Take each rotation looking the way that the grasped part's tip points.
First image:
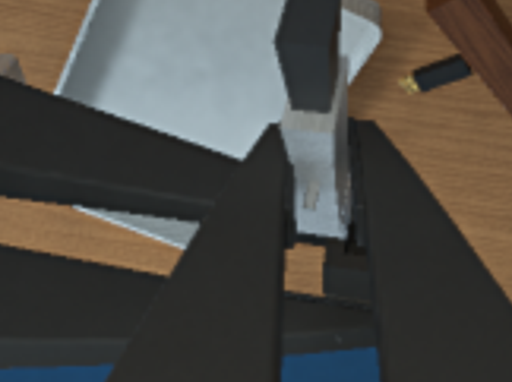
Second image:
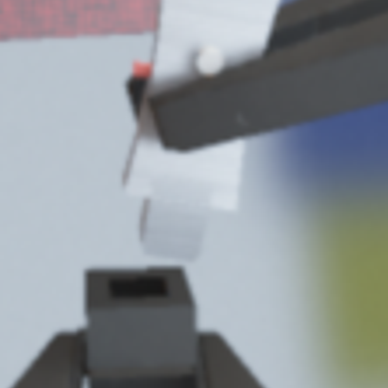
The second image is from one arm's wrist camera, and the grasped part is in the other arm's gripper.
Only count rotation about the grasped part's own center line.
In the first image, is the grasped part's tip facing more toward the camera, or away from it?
away
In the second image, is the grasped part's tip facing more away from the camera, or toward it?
away
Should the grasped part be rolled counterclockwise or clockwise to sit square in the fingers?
counterclockwise
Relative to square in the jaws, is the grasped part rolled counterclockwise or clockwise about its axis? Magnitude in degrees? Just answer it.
clockwise, 12.0°
